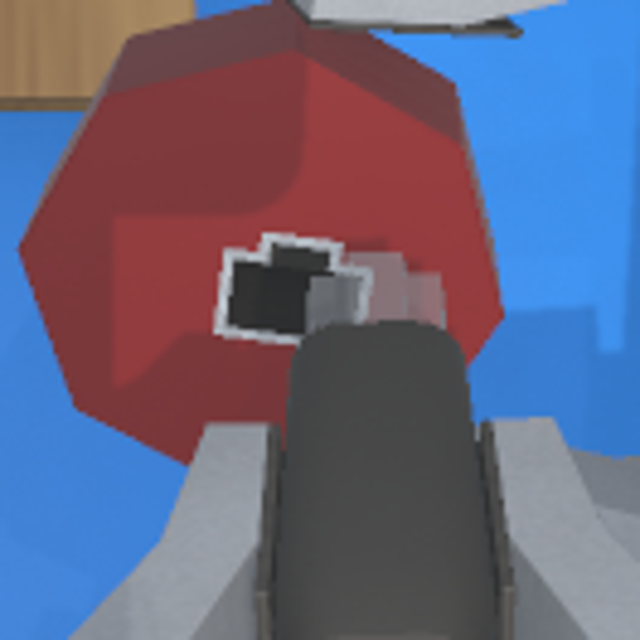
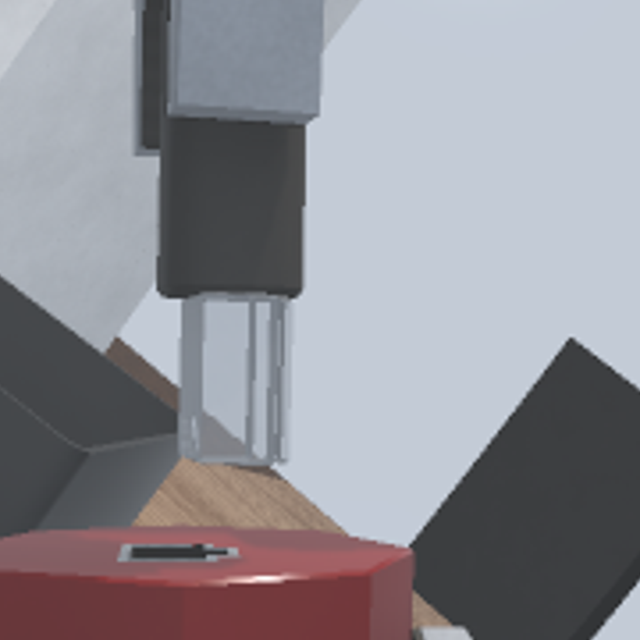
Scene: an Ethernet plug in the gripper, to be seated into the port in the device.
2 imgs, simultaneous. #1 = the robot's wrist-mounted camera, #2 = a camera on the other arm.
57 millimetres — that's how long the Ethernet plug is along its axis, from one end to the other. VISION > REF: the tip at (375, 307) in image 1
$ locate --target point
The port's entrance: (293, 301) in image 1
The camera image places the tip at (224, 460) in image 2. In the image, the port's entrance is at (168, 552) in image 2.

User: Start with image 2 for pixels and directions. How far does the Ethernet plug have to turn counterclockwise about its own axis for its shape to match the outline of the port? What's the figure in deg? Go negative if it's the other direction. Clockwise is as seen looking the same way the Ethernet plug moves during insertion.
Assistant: -10
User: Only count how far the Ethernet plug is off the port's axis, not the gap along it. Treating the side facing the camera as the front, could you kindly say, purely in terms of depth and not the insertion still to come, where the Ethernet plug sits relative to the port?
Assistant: In front of it
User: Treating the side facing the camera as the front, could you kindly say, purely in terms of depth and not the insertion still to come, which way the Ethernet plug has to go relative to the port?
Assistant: Toward the back
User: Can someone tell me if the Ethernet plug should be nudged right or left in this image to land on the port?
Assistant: It should be nudged left.
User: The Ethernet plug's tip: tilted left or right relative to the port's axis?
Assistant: left
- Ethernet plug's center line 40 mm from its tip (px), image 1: (383, 552)
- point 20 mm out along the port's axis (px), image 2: (167, 346)
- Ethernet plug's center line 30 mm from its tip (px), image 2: (231, 135)
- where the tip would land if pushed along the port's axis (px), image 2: (223, 561)
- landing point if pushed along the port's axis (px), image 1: (376, 263)
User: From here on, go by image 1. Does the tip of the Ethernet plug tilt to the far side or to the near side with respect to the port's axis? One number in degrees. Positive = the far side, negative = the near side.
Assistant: 1
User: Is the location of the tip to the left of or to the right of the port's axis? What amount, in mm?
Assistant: right, 7.7 mm
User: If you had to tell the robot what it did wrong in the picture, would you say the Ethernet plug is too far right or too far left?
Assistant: I'd say it's too far right.
